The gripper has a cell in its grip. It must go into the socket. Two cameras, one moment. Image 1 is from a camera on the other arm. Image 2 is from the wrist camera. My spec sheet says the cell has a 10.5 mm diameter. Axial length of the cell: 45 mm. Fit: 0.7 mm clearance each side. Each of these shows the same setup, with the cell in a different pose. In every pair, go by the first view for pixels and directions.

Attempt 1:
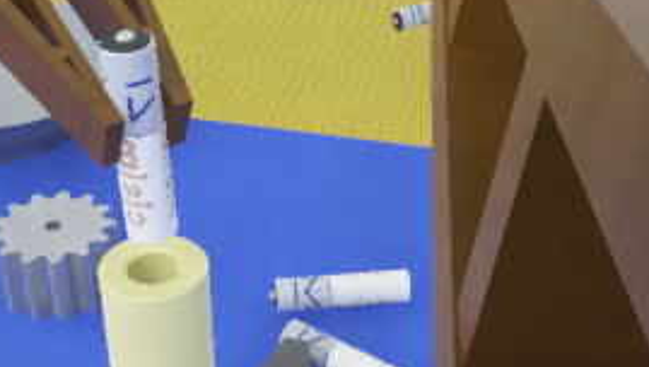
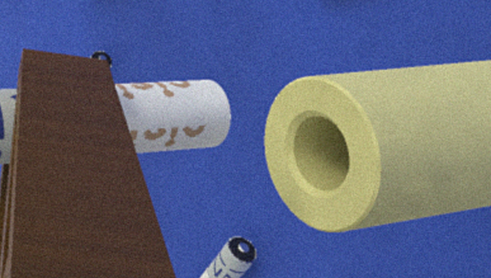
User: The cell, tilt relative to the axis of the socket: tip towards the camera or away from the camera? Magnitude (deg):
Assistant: away, 1 degree

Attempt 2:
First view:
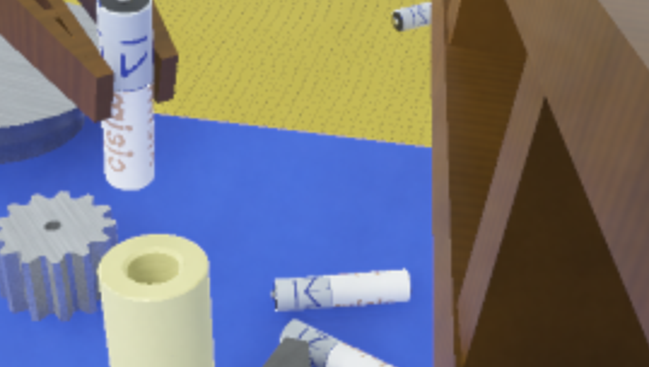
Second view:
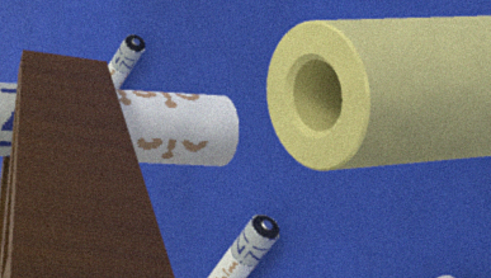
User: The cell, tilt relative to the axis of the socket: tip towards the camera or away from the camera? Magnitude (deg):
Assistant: away, 8 degrees

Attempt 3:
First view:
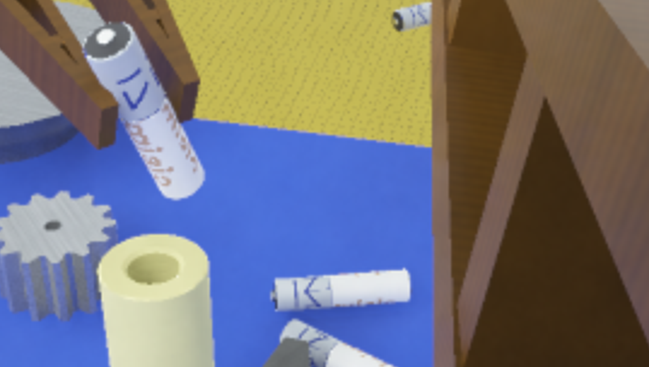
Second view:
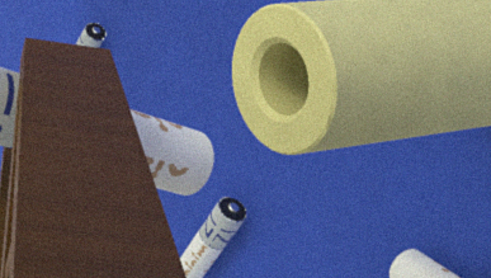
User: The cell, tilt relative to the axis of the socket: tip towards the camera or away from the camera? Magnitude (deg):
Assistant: away, 15 degrees

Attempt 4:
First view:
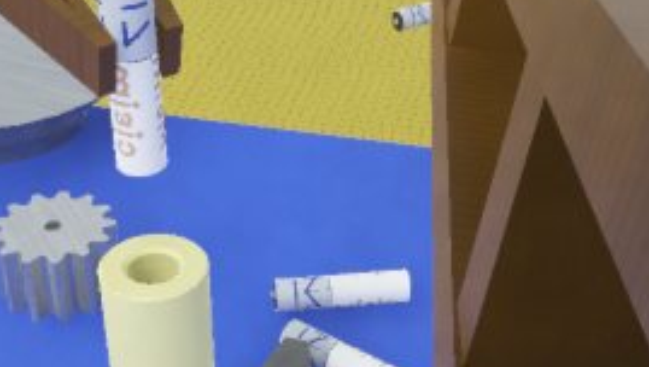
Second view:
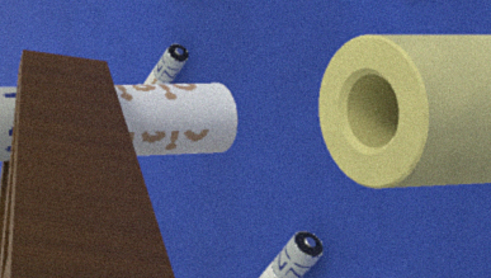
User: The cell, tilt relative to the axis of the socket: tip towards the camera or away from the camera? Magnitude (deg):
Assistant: 0 degrees

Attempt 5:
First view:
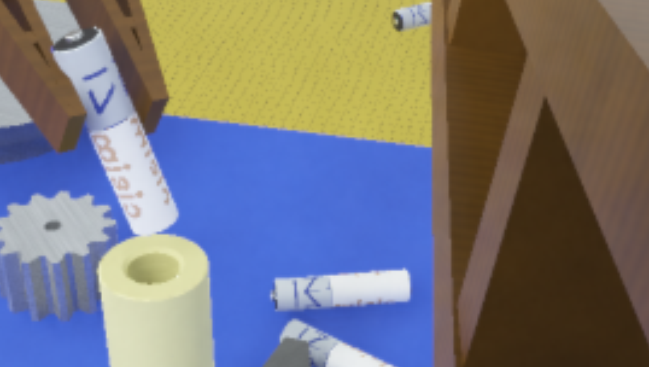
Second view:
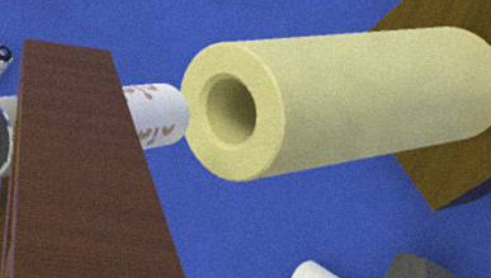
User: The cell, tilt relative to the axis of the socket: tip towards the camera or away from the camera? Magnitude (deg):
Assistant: towards, 7 degrees

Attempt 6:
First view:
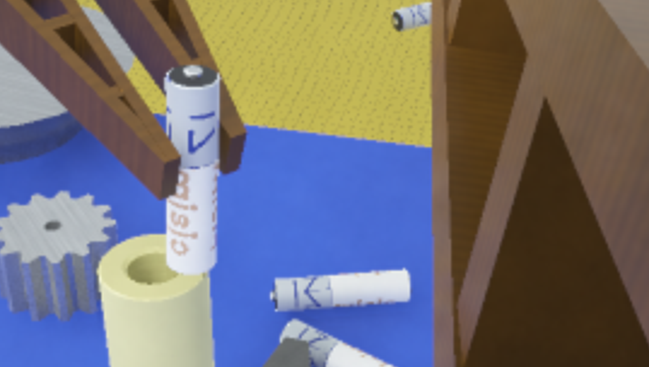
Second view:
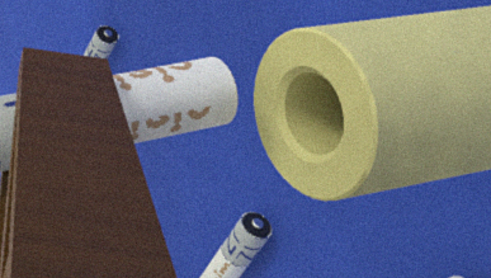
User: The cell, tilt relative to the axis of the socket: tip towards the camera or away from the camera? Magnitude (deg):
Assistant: towards, 2 degrees
